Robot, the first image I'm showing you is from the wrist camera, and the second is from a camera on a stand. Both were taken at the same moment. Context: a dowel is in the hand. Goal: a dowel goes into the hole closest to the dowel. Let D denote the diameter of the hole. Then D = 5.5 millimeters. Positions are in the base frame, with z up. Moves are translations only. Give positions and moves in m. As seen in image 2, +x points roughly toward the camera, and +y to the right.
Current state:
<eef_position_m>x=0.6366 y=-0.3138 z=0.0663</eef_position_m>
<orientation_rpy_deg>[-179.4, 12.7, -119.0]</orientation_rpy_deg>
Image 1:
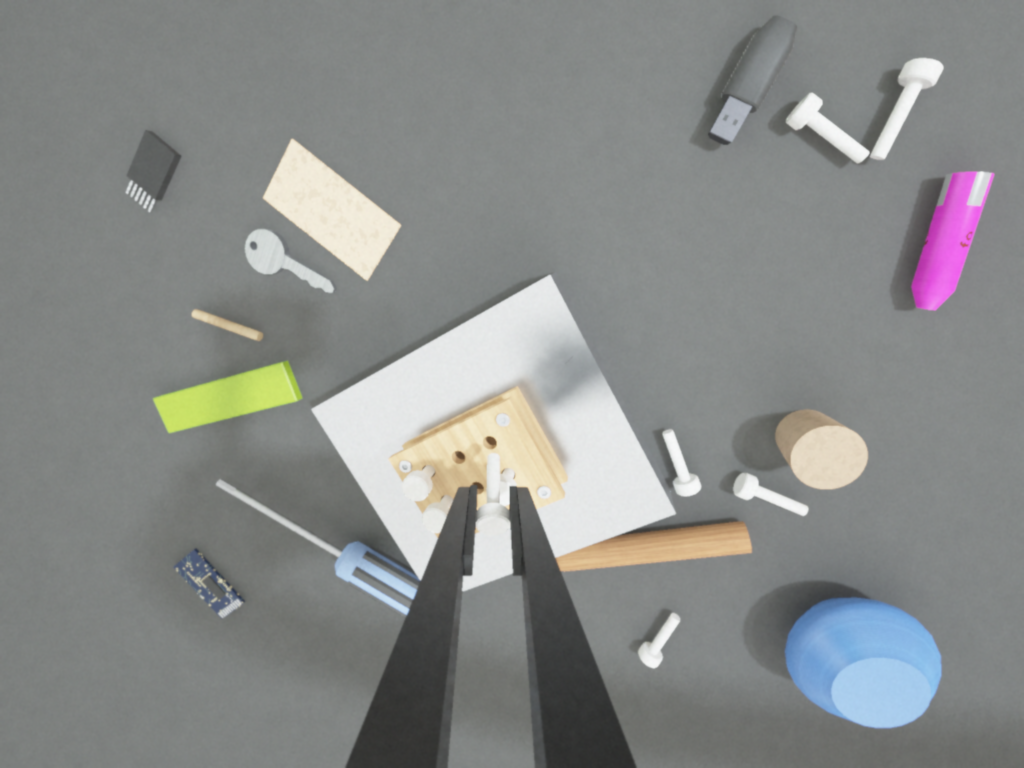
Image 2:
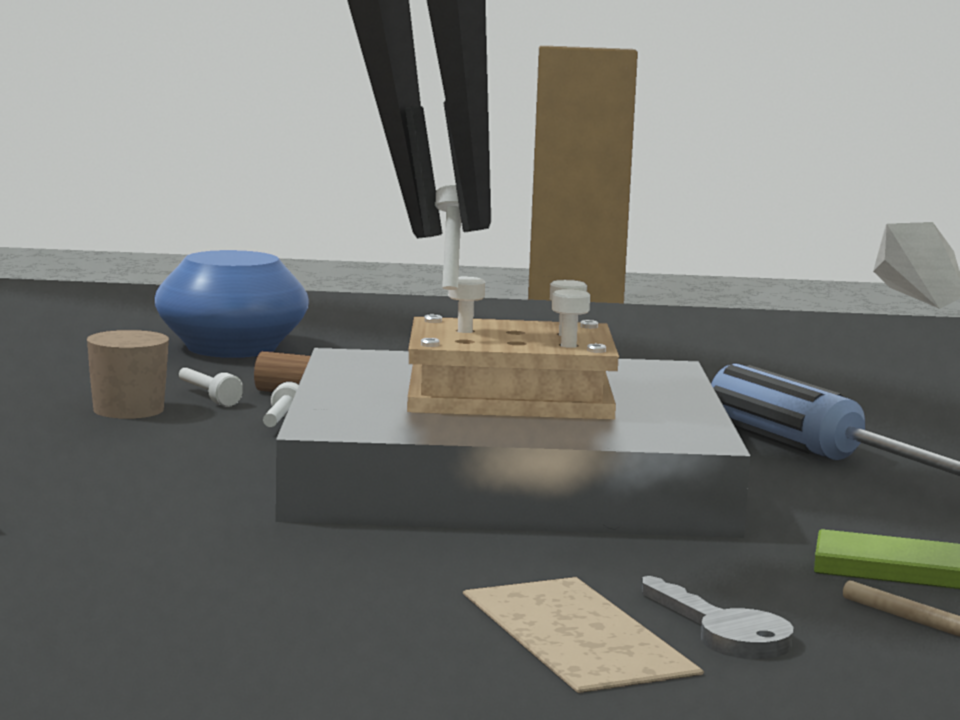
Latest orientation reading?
[-179.4, 12.7, -119.0]

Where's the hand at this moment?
x=0.6366 y=-0.3138 z=0.0663
